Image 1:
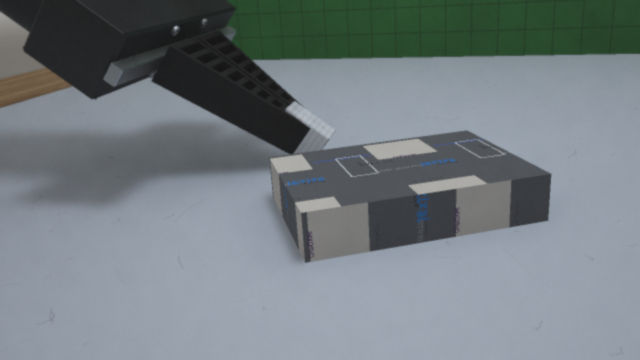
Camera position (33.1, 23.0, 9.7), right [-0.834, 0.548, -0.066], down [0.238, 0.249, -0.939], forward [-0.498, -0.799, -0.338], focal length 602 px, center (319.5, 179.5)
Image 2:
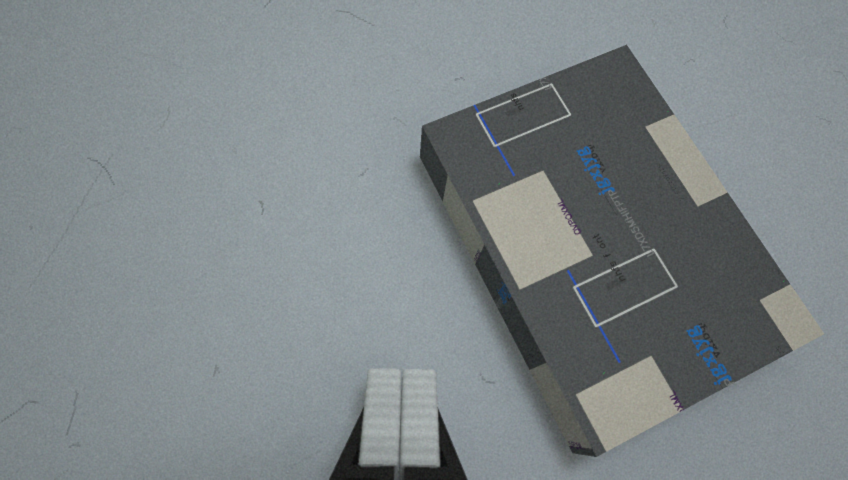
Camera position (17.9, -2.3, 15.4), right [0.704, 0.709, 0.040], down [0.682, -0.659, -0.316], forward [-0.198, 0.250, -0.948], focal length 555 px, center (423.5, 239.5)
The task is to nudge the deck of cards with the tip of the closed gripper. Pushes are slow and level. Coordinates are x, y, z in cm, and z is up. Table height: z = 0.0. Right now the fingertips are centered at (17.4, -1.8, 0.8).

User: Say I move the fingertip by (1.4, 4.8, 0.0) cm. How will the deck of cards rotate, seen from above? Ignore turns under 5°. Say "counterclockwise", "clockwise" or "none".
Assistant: counterclockwise

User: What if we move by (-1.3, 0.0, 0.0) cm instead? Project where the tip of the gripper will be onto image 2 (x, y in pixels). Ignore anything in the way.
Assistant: (365, 356)

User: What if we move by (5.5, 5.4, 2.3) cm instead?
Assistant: (752, 393)

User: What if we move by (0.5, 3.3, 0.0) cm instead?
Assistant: (504, 320)

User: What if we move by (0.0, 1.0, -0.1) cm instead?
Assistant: (430, 366)

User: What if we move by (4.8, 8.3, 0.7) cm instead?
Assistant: (756, 297)
